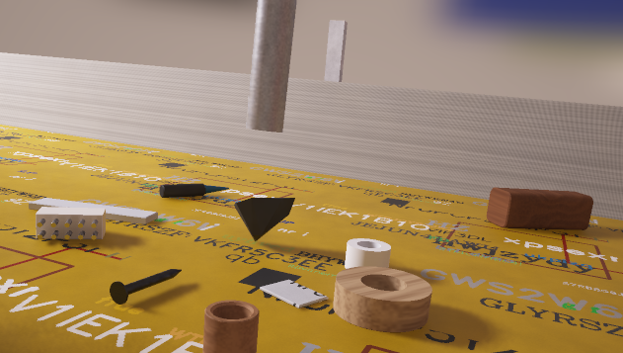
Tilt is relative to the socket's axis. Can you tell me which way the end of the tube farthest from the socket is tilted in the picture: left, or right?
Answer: Right
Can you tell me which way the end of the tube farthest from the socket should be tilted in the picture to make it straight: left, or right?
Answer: Left
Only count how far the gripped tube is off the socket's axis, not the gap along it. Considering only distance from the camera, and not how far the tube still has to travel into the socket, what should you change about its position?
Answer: Move it farther from the camera
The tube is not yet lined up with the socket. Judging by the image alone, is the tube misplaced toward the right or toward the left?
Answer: Toward the right
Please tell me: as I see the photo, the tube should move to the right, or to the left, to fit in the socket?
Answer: To the left
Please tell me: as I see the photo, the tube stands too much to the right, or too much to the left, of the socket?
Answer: Too much to the right
